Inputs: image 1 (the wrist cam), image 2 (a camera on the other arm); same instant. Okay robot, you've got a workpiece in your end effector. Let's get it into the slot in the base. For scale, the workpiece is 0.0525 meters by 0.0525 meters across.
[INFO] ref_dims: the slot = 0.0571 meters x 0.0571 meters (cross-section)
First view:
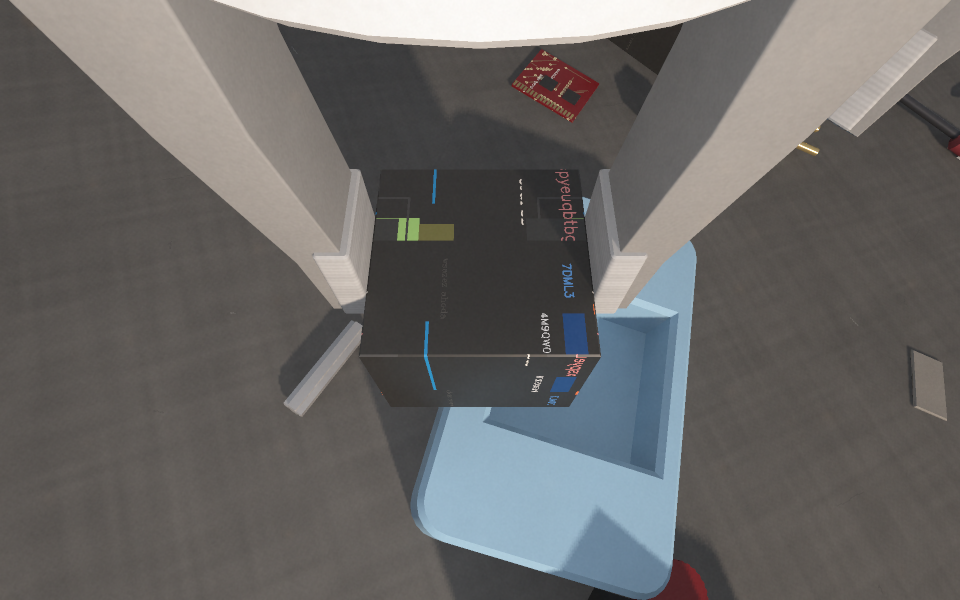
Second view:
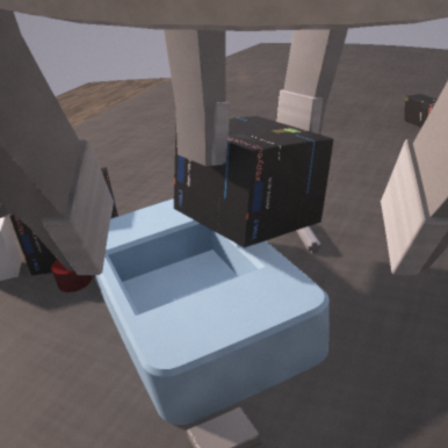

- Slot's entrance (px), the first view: (589, 362)
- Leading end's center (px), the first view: (480, 325)
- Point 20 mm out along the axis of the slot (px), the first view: (615, 343)
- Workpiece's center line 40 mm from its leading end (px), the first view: (480, 260)
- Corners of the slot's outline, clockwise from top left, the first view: (528, 266), (673, 315), (658, 471), (489, 417)
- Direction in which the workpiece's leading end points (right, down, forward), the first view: [0.00, 0.45, 0.89]
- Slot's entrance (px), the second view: (177, 258)
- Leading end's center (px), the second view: (247, 215)
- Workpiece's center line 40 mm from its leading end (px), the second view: (254, 137)
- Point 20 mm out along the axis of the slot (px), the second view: (169, 221)
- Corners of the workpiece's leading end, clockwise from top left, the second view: (173, 209), (249, 190), (321, 222), (244, 248)
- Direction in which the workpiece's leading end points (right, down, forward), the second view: [-0.08, 0.88, 0.47]
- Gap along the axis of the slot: 7.9 mm
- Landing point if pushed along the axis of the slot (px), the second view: (248, 229)
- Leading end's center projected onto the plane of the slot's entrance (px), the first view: (475, 334)

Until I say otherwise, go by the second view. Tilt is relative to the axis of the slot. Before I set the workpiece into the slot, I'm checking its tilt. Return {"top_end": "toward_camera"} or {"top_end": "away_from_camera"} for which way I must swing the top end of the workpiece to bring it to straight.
{"top_end": "toward_camera"}

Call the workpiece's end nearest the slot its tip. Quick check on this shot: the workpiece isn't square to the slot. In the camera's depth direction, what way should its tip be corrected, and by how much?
Away from the camera, 4°

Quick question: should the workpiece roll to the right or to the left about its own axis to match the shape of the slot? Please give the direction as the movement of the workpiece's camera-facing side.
Left

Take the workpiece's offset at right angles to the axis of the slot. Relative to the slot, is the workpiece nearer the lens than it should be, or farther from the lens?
Farther

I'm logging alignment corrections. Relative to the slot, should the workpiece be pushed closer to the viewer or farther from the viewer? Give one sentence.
It should be pushed closer to the viewer.

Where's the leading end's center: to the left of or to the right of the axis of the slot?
Right

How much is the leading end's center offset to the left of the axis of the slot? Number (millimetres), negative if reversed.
-36.7

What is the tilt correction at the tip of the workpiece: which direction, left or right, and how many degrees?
Right, 11°

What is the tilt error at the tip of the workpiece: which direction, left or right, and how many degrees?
Left, 11°

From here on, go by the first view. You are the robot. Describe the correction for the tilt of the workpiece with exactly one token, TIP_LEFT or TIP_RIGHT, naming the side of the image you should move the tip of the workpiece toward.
TIP_LEFT

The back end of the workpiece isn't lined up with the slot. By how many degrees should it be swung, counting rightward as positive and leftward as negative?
+11°

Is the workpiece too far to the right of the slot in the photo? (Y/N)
N

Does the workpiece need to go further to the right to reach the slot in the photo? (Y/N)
Y
